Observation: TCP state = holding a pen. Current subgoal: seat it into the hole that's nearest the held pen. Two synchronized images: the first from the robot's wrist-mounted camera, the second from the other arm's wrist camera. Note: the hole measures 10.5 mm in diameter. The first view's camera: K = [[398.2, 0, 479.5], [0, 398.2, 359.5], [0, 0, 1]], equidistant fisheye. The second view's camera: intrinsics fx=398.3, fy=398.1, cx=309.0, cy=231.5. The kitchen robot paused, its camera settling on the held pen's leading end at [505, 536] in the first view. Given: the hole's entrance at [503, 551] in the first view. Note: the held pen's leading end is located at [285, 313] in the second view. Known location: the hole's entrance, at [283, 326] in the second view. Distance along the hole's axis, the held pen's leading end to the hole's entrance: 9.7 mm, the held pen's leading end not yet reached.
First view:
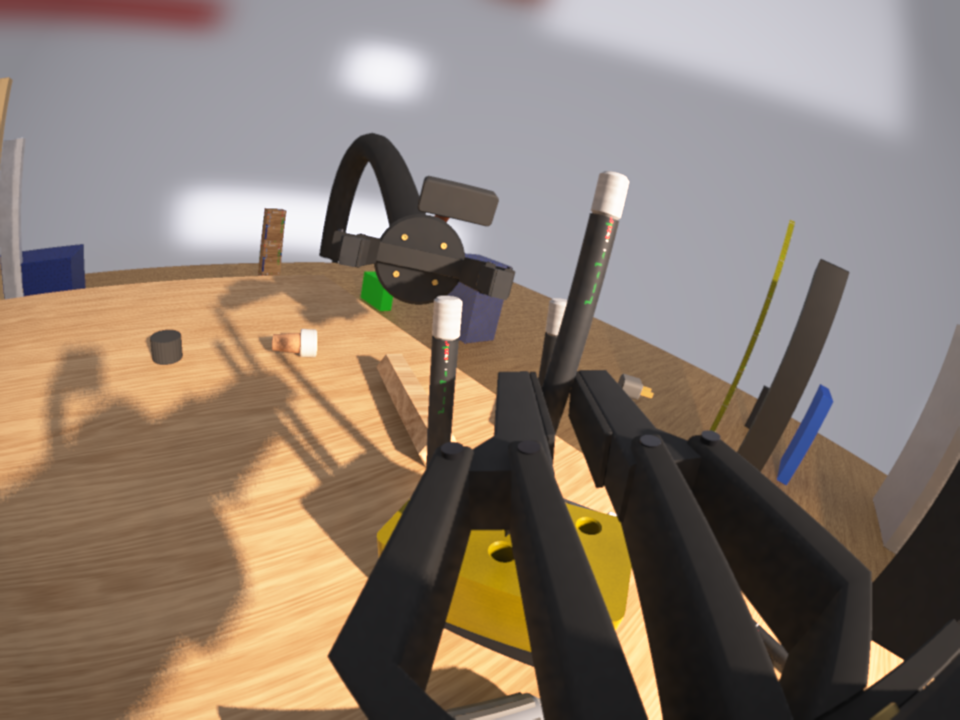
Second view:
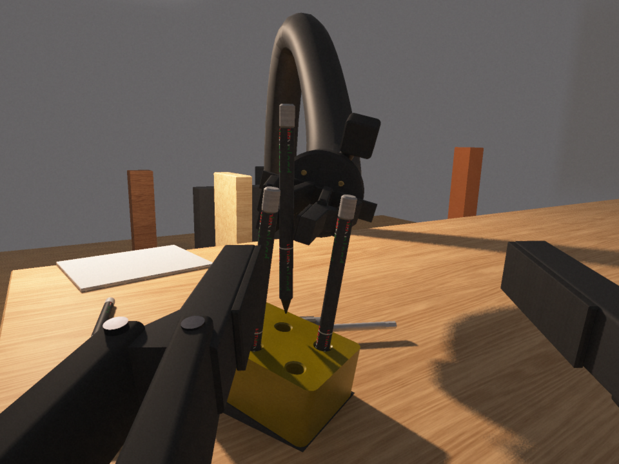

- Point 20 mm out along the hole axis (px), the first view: [510, 516]
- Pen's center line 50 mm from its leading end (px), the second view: [286, 240]
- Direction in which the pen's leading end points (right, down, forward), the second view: [-0.02, 0.96, 0.26]
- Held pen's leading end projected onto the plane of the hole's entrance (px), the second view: [284, 326]
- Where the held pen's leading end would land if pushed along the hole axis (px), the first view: [502, 552]

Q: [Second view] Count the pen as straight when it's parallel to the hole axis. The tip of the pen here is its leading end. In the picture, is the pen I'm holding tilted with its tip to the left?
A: No

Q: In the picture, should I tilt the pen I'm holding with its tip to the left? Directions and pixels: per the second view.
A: Yes

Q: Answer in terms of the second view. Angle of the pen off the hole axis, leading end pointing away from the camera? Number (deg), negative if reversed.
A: -1

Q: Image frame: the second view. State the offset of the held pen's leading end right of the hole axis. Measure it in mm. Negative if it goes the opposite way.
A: 0.4
